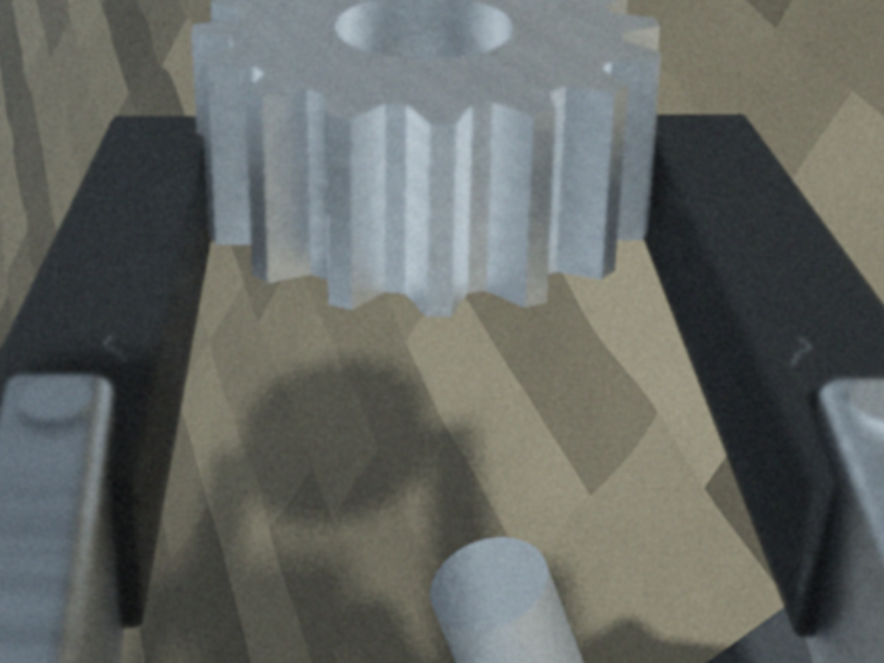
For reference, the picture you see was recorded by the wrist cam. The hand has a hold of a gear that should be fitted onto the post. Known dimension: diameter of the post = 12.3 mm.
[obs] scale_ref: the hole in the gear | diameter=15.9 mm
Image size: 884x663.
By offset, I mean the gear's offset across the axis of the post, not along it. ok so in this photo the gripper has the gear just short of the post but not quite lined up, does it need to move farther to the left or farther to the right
farther to the left

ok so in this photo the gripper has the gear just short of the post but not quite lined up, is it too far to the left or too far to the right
too far to the right

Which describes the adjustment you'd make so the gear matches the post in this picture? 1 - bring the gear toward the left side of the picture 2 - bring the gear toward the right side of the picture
1

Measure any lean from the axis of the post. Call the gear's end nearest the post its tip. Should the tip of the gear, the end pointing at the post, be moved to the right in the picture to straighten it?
Yes

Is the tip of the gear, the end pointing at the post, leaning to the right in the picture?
No

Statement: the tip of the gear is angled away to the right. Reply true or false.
false

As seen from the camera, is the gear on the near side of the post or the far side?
far

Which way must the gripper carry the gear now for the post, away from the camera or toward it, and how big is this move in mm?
Toward the camera, 5 mm.

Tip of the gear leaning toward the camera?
No

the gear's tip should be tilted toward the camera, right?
yes
